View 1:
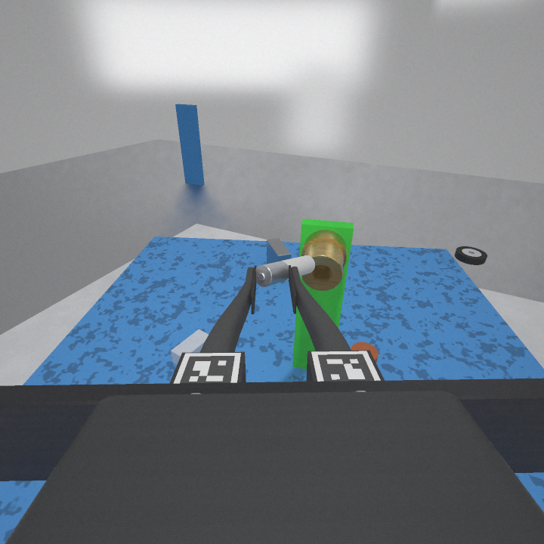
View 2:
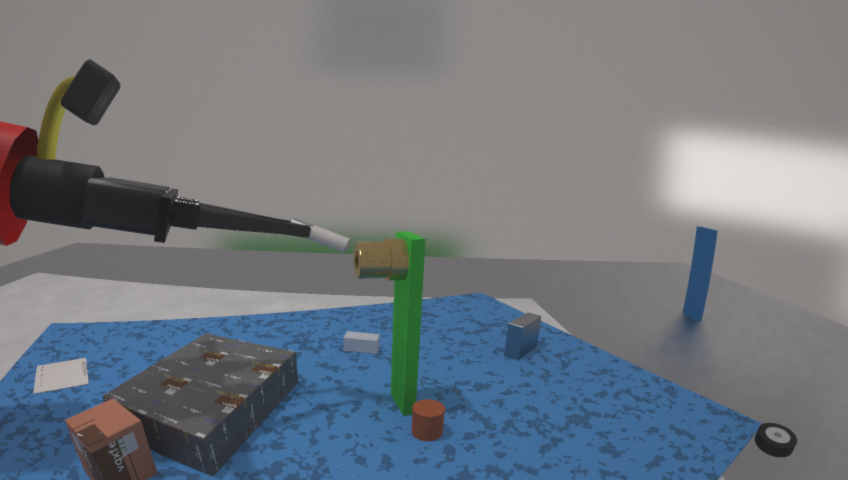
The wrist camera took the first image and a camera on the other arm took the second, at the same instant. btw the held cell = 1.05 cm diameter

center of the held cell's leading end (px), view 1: x=307, y=264
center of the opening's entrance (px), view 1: x=321, y=273
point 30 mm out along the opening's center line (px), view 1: x=317, y=303
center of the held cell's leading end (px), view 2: x=348, y=246
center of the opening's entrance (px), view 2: x=356, y=260
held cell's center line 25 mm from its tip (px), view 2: x=315, y=233
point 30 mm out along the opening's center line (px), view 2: x=312, y=261
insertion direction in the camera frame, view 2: [0.94, -0.01, 0.34]
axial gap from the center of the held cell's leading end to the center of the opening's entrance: 4.7 mm
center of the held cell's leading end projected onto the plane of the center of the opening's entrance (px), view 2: x=354, y=246
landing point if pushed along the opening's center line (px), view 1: x=308, y=260
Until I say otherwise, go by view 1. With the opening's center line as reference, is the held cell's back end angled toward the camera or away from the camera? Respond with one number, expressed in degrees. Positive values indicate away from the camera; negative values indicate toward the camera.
-17
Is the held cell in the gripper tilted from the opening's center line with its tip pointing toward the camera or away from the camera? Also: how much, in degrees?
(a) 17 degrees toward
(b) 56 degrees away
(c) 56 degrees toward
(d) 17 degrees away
d
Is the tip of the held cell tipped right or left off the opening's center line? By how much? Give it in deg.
right, 25 degrees
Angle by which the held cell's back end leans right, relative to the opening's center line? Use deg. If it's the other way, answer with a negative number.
-25
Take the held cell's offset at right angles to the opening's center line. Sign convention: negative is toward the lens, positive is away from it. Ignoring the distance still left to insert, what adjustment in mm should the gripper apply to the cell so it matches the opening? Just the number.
7.6
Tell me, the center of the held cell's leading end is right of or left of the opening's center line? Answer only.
left
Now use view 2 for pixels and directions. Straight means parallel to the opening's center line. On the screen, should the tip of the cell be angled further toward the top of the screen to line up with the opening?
Yes
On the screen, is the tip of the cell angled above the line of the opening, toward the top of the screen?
No
